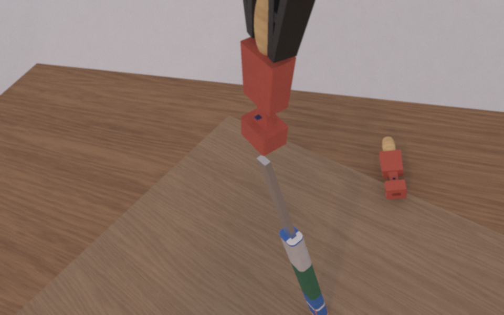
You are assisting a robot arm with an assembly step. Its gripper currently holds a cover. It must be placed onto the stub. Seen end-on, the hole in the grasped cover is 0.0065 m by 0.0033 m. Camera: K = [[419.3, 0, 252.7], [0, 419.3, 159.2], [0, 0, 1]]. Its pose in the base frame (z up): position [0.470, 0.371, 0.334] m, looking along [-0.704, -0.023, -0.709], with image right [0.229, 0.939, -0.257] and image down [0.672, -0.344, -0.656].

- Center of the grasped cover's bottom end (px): [263, 138]
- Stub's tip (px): [263, 160]
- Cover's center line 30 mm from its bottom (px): [266, 78]
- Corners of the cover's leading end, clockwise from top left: [240, 133], [264, 121], [287, 143], [262, 157]
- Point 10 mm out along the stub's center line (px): [257, 143]
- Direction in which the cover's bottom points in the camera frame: [-0.01, 0.64, 0.77]
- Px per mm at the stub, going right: 2.4
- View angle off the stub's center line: 44°
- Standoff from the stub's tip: 12 mm
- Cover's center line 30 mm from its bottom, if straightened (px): [242, 78]
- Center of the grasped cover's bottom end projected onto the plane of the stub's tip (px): [270, 159]
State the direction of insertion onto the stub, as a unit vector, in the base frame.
[0.00, 0.00, -1.00]
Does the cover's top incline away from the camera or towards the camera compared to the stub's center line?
Towards
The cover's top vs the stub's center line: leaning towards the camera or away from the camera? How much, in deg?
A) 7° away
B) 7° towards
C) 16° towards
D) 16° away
B
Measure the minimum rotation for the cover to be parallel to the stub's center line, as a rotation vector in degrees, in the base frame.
[14, -7, 0]
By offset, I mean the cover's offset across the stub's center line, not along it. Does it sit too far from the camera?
No.
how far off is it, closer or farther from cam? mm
closer, 1 mm
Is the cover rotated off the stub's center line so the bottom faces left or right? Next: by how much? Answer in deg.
Left, 14°
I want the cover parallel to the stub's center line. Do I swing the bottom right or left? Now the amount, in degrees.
Right, 14°
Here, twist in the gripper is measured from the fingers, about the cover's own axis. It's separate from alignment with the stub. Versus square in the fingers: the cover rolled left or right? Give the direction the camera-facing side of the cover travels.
Right
